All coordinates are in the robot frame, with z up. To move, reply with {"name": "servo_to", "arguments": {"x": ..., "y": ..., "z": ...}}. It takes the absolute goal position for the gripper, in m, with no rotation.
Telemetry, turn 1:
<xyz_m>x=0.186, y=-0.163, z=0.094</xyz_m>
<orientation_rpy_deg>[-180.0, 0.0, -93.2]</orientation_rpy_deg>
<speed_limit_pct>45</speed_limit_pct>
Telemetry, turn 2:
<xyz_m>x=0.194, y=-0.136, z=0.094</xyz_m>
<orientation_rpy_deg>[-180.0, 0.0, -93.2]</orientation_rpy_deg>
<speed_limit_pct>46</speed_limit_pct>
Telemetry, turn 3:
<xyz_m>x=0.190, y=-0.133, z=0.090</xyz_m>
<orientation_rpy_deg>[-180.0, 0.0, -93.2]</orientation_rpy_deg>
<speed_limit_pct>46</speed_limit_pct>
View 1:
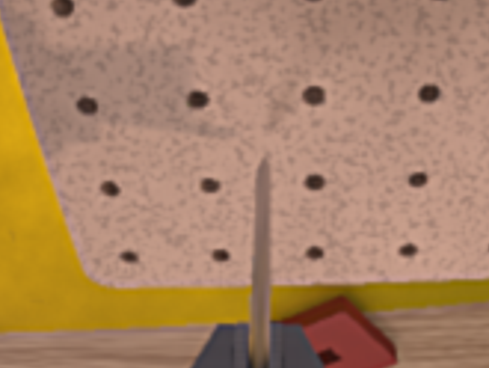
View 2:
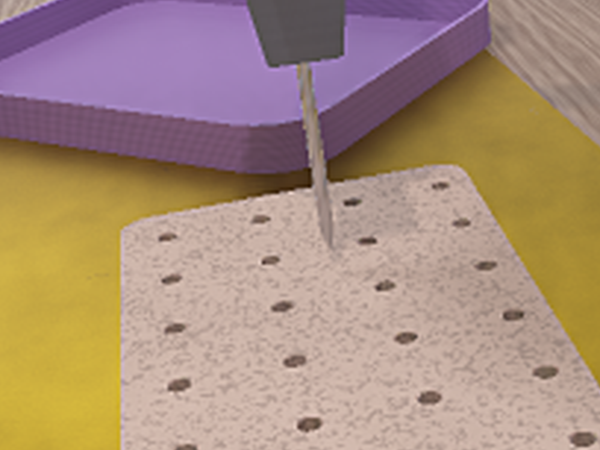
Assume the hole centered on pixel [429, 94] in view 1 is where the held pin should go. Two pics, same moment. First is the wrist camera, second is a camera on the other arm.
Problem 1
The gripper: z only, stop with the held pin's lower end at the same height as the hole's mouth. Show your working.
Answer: Now at x=0.190, y=-0.133, z=0.090
Move by x=0.000, y=0.000, z=-0.007
x: 0.190 + 0.000 = 0.190
y: -0.133 + 0.000 = -0.133
z: 0.090 - 0.007 = 0.083
Answer: {"name": "servo_to", "arguments": {"x": 0.190, "y": -0.133, "z": 0.083}}
